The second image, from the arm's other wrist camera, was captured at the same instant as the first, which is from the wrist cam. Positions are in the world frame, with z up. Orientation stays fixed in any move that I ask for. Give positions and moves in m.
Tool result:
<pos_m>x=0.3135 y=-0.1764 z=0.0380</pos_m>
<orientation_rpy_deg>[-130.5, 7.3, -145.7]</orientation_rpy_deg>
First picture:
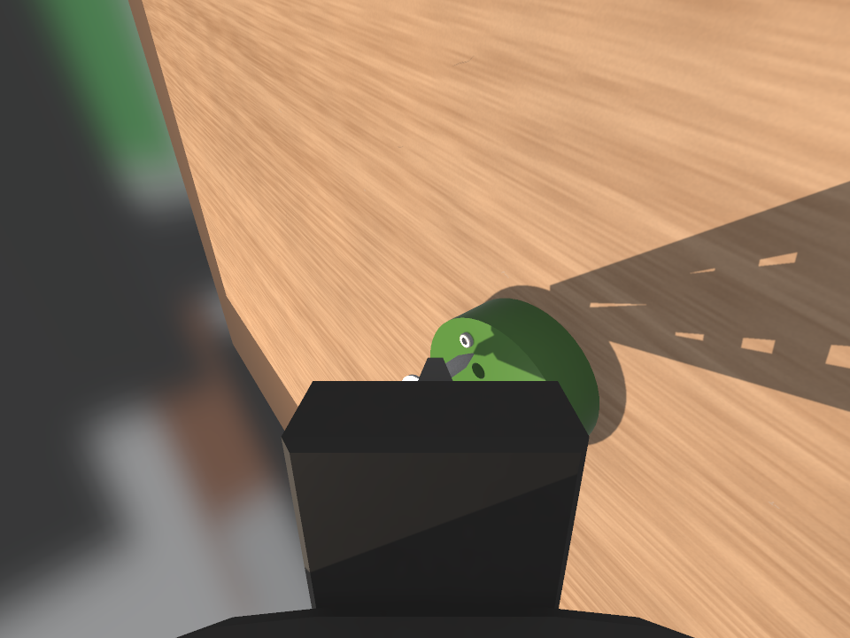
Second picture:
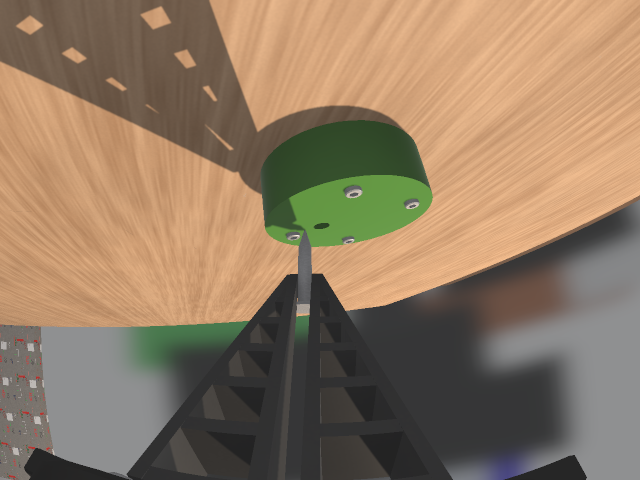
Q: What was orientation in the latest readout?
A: [-130.5, 7.3, -145.7]

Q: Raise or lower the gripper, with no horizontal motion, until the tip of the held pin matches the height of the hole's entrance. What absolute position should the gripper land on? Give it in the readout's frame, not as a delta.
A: x=0.3135 y=-0.1764 z=0.0378
